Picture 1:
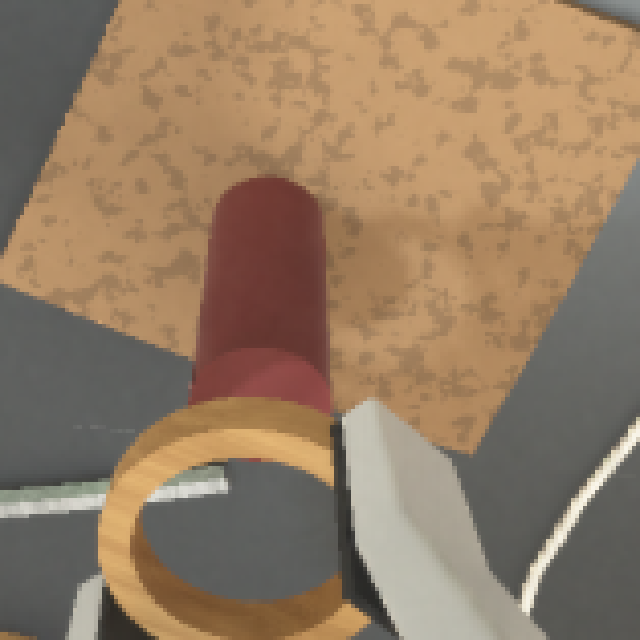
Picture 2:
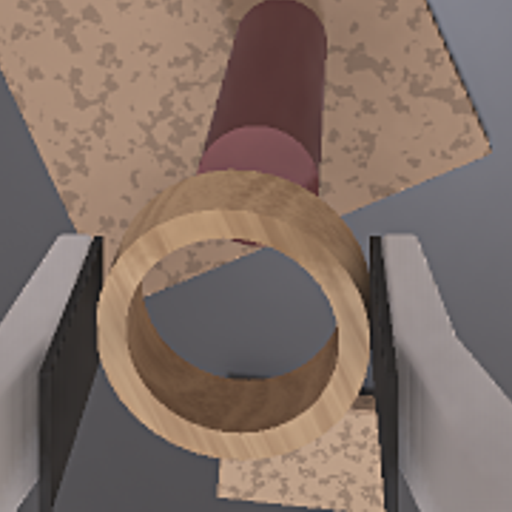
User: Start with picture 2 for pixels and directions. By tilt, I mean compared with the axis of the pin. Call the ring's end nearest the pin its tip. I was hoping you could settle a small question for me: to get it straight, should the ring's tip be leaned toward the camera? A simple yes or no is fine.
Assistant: No
